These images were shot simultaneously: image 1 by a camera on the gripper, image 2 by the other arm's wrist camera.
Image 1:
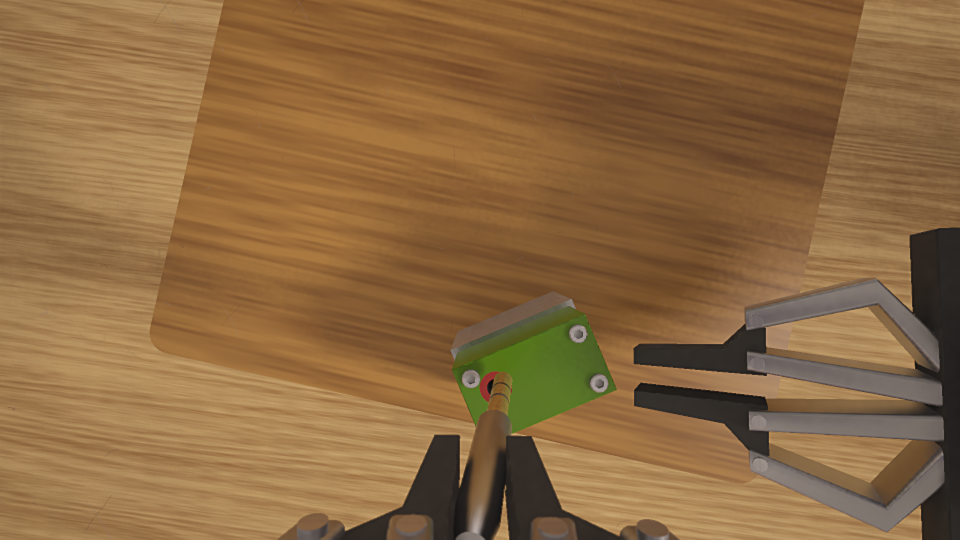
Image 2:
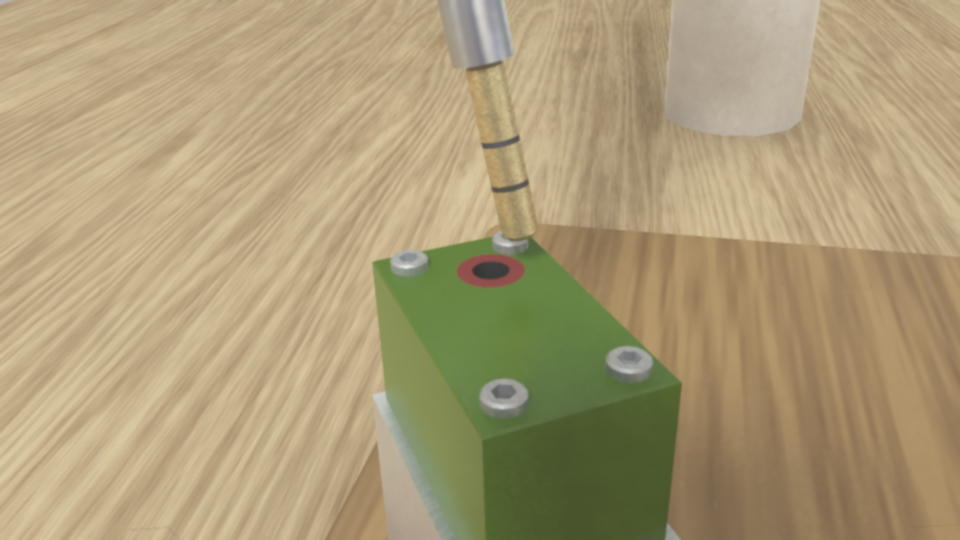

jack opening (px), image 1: (495, 387)
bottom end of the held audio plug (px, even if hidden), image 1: (503, 378)
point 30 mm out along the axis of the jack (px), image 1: (498, 416)
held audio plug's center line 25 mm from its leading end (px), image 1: (496, 416)
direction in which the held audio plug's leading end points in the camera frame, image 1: [0.14, -0.19, 0.97]
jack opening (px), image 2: (490, 270)
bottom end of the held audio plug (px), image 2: (521, 236)
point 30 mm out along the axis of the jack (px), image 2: (486, 106)
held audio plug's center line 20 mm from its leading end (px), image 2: (496, 122)
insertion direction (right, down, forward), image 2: [0.03, 0.87, 0.48]
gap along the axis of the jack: 8 mm
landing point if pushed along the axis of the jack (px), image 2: (521, 276)
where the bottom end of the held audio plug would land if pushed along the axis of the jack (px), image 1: (502, 373)

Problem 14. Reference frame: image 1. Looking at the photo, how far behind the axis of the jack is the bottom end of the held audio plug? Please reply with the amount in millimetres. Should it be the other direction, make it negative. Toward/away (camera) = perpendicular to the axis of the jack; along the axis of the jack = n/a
-5

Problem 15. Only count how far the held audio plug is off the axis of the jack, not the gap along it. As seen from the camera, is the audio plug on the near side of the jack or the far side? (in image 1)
near

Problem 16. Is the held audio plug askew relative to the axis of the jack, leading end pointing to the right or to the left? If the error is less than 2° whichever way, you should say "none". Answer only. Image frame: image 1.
right

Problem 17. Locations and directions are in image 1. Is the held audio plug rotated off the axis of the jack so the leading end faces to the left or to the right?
right

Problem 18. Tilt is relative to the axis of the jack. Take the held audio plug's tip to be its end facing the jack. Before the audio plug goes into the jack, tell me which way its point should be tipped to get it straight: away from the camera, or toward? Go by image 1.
Away

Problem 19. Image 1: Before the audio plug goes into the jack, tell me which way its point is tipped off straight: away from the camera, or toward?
Toward
